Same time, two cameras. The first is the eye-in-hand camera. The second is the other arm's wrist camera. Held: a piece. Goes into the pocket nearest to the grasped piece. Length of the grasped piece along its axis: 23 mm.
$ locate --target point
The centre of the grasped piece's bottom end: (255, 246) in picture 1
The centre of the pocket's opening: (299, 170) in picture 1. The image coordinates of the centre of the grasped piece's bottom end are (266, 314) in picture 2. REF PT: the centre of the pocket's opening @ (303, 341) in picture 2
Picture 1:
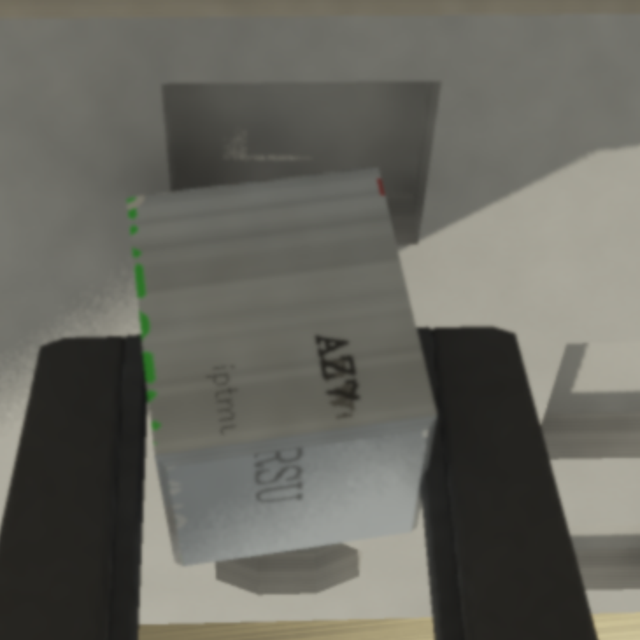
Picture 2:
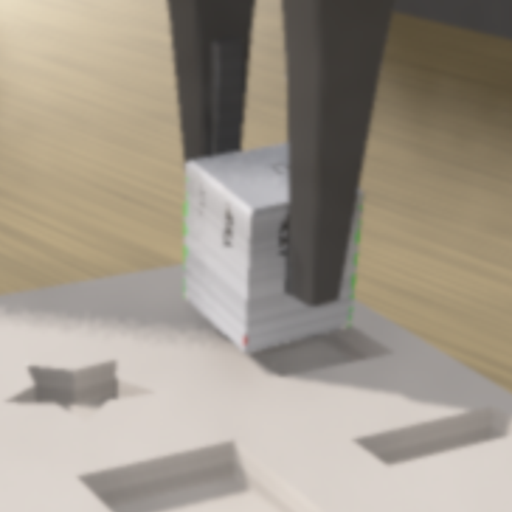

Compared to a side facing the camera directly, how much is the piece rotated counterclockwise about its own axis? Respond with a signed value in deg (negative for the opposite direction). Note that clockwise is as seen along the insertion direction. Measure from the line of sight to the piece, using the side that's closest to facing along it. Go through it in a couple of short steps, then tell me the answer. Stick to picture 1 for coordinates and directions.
Across its leading end, its midline runs from (145, 260) to (363, 232)
Square to the camera, that would run from (146, 264) to (363, 228)
So it's rolled about 4° clockwise
So: -4

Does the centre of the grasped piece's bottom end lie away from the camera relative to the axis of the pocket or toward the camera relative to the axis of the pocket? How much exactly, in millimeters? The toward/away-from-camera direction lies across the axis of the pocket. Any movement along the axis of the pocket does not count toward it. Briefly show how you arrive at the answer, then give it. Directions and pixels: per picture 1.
Picture 1: leading end at (255, 246), pocket at (299, 170)
Picture 2: leading end at (266, 314), pocket at (303, 341)
Let g be the gap along the axis, d the offset away from picture 1's camera, and s the offset to the right in picture 1
s ≈ -3.8 mm
In picture 1 it looks 6.2 mm out along the axis: 0.78 g + 0.63 d + 0.01 s = 6.2
In picture 2 it looks 4.0 mm out along the axis: 0.93 g - 0.2 d - 0.31 s = 4.0
Solving: g = 4.1 mm, d = 4.9 mm
So: 4.9 mm away

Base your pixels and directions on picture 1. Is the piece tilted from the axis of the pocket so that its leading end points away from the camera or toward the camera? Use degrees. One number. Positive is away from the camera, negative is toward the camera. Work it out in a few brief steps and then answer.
If it were straight, the piece would be seen about 54° from end-on
It's seen about 56° from end-on
Its rear end leans 56 - 54 = 2° away from the camera, so its leading end points toward the camera
So: -2

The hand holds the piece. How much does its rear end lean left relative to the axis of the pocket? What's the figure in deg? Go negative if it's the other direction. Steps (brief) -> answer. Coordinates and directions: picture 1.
Leading end at (255, 246)
20 mm back along its center line: (291, 462)
If it were straight, that would be at (258, 461)
The difference has a component of 33.4 px right
At about 13.26 px/mm, that's 33.4 / 13.26 = 2.5 mm
Its rear end leans asin(2.5 / 20) = 7° that way, so its leading end points left
So: -7

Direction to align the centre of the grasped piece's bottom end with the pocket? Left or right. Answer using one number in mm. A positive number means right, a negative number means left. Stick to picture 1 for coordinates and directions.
3.8

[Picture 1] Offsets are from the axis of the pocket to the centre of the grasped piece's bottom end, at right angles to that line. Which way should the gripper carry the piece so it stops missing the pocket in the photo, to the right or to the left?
It should carry it to the right.
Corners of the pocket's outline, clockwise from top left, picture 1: (160, 83), (441, 80), (418, 245), (175, 248)
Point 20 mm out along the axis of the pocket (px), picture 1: (307, 379)
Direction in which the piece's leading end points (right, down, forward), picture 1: [-0.16, -0.81, 0.57]
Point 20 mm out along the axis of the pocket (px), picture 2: (308, 217)
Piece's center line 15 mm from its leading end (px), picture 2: (271, 226)
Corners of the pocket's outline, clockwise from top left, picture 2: (214, 330), (325, 309), (395, 353), (280, 377)
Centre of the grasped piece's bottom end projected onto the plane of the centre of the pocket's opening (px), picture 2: (266, 339)
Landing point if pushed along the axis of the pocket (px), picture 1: (254, 207)

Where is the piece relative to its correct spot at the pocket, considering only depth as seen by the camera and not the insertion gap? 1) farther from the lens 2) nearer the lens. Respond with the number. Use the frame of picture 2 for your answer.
1

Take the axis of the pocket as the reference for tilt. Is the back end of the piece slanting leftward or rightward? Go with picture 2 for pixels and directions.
It slants rightward.

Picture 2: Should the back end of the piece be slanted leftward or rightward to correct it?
It should be slanted leftward.
